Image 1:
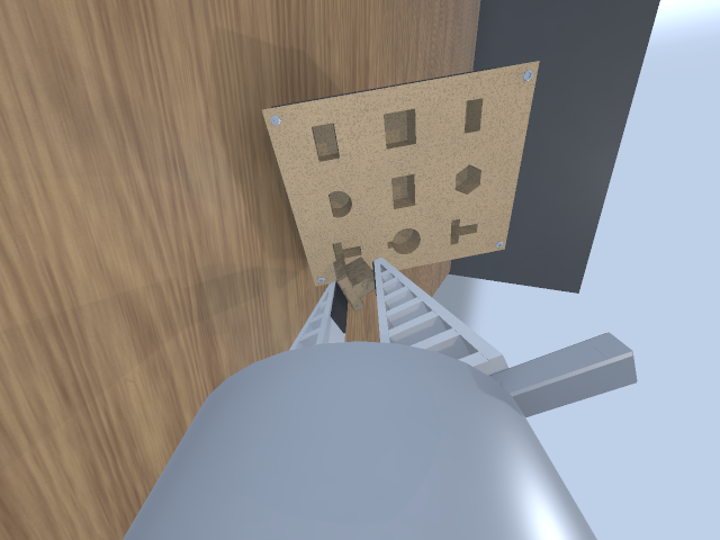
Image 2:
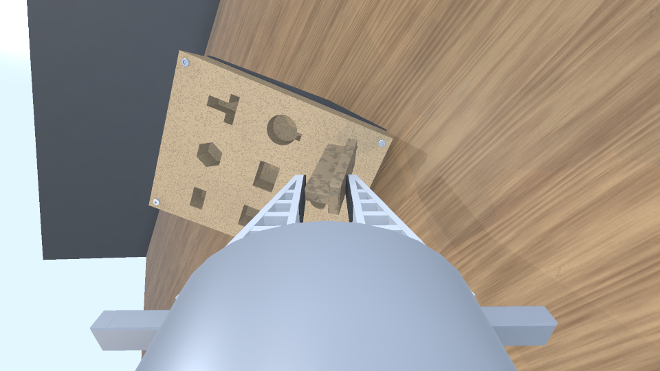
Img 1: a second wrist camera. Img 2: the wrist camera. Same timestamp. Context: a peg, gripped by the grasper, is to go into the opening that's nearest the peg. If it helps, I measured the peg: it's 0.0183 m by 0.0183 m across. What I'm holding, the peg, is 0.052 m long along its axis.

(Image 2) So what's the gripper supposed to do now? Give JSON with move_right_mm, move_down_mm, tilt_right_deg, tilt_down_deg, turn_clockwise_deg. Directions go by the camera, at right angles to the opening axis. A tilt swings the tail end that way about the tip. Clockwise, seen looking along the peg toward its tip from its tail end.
{"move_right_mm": -1.5, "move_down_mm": 4.8, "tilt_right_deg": 11, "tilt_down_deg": -16, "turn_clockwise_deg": 17}
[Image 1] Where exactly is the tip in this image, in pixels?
(351, 267)
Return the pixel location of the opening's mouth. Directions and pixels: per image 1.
(348, 253)
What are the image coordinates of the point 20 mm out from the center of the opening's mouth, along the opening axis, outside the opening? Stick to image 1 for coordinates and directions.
(350, 268)
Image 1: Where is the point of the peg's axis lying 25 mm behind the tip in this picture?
(356, 276)
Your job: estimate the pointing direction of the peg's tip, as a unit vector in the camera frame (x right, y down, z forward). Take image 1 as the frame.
[-0.14, -0.22, 0.97]
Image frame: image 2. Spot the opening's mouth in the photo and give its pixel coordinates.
(339, 153)
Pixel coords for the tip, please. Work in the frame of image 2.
(342, 149)
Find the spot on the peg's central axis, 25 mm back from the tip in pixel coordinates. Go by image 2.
(333, 170)
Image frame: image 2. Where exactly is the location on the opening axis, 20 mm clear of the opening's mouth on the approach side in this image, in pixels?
(339, 160)
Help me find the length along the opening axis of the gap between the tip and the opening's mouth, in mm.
11.3 mm
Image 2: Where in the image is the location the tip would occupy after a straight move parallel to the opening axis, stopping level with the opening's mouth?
(342, 146)
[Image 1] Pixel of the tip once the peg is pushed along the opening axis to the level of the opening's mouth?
(349, 259)
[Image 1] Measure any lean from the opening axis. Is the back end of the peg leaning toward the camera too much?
Yes
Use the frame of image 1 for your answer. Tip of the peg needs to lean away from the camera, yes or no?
No
